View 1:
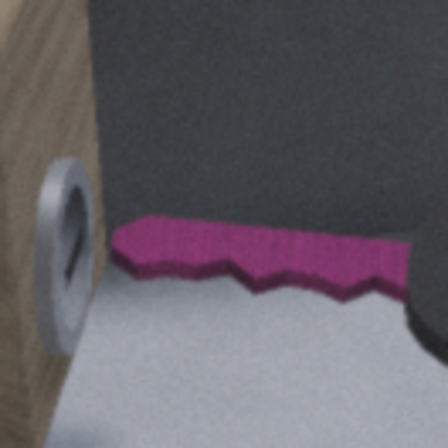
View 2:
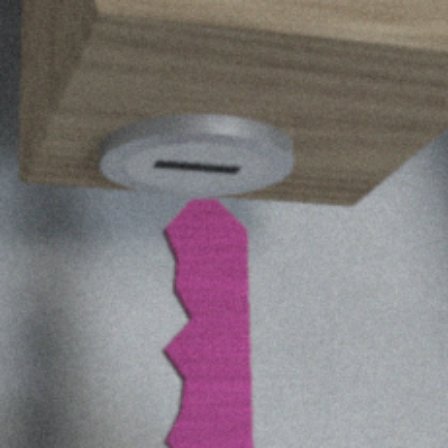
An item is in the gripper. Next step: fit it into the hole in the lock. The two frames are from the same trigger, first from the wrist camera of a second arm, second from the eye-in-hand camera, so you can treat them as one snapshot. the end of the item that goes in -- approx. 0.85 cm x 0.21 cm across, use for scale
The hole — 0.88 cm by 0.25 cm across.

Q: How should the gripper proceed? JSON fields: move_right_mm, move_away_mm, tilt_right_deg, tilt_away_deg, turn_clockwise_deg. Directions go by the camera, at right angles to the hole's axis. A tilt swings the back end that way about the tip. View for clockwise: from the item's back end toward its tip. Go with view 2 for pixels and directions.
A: {"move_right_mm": -0.5, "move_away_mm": 1.5, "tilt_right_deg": -1, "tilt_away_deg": -4, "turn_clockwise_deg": 3}
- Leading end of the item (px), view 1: [113, 246]
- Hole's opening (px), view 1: [74, 258]
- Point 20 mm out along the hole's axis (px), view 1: [270, 269]
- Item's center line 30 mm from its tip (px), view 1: [410, 277]
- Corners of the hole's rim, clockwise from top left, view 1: [81, 223], [83, 244], [66, 292], [64, 271]
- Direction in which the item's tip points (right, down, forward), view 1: [-0.99, -0.10, 0.00]
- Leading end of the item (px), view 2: [202, 201]
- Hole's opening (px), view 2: [197, 166]
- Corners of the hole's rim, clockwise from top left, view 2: [157, 159], [242, 166], [235, 174], [151, 167]
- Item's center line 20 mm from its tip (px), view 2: [206, 403]
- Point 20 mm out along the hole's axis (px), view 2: [199, 362]
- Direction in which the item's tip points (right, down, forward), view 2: [-0.03, -0.98, 0.19]
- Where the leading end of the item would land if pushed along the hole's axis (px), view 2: [202, 161]
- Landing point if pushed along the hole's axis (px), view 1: [73, 243]

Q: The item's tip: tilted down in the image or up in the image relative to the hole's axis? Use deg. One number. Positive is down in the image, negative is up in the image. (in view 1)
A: -3

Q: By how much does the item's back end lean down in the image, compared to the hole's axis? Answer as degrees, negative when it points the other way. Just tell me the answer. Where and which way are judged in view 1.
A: 3
